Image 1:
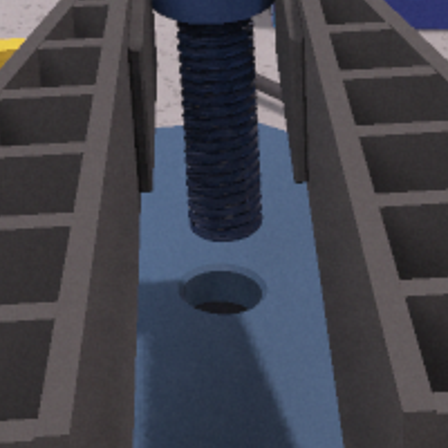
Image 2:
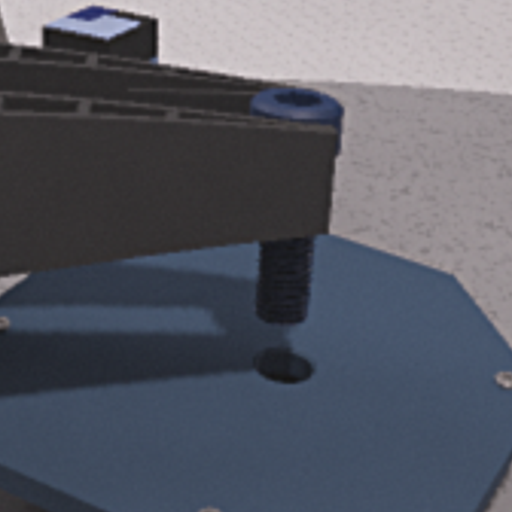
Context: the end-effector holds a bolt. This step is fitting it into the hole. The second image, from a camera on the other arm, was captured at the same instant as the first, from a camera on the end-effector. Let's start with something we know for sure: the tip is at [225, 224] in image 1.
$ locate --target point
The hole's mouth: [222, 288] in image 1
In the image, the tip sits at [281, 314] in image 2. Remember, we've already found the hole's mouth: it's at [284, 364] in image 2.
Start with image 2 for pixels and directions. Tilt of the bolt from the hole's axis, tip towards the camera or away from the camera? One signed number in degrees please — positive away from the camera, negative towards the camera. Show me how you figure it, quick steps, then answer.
If it were straight, the bolt would be seen about 58° from end-on
It's seen about 63° from end-on
Its rear end leans 63 - 58 = 5° away from the camera, so its tip points towards the camera
So: -5
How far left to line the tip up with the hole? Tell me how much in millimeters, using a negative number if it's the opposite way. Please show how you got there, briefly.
Tip at [281, 314], hole at [284, 364]
Gap along the axis ≈ 11.0 mm
Pushed straight in, it lands at [276, 364]
Its miss has a component of 8.1 px left
Scale that way ≈ 5.37 px/mm
Offset = 8.1 / 5.37 = 1.5 mm
So: -1.5
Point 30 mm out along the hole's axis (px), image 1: [231, 89]
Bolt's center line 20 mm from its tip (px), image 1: [218, 87]
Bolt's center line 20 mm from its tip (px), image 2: [289, 212]
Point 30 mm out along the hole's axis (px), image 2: [298, 222]
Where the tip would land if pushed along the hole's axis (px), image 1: [222, 294]
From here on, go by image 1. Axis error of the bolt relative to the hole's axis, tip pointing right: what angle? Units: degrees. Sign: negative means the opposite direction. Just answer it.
5
